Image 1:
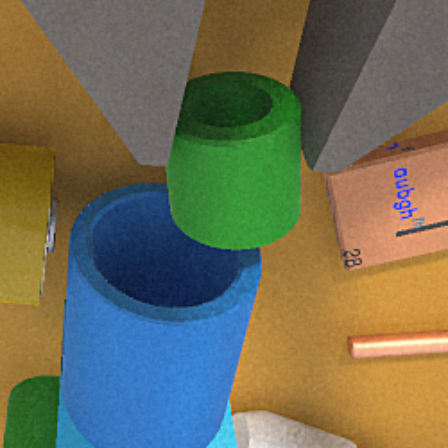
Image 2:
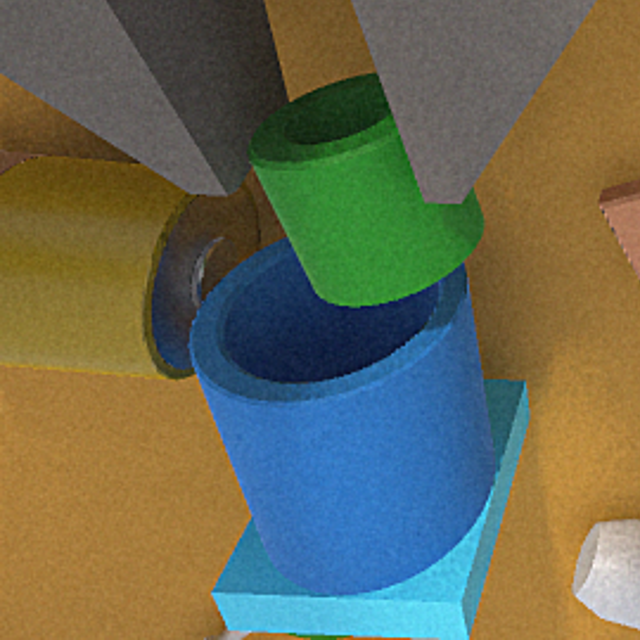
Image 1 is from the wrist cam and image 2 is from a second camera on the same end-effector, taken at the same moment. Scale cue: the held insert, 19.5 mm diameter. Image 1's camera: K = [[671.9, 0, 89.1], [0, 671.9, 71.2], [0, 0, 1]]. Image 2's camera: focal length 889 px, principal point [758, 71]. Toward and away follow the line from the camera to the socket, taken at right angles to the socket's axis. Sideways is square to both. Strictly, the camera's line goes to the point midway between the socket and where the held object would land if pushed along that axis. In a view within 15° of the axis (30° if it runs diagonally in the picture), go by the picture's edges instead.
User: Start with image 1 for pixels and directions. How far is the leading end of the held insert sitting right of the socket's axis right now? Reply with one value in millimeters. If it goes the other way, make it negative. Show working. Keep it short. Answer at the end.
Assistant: Leading end at [234, 204], socket at [165, 244]
Gap along the axis ≈ 9.4 mm
Pushed straight in, it lands at [224, 249]
Its miss has a component of 59.3 px right
Scale that way ≈ 6.37 px/mm
Offset = 59.3 / 6.37 = 9.3 mm
=> 9.3
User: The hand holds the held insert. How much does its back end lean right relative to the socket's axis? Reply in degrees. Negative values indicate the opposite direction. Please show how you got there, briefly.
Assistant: Leading end at [234, 204]
10 mm back along its center line: [231, 150]
If it were straight, that would be at [245, 152]
The difference has a component of 14.2 px left
At about 7.05 px/mm, that's 14.2 / 7.05 = 2.0 mm
Its back end leans asin(2.0 / 10) = 12° that way, so its leading end points right
=> -12
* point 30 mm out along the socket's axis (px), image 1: [189, 85]
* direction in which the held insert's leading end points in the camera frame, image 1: [0.14, 0.87, 0.47]
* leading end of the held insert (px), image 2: [400, 246]
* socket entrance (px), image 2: [334, 299]
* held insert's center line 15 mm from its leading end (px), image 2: [353, 137]
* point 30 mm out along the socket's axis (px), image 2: [280, 89]
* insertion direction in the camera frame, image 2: [-0.05, 0.86, 0.51]
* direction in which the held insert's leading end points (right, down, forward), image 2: [0.14, 0.87, 0.47]
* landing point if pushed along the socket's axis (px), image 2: [412, 305]
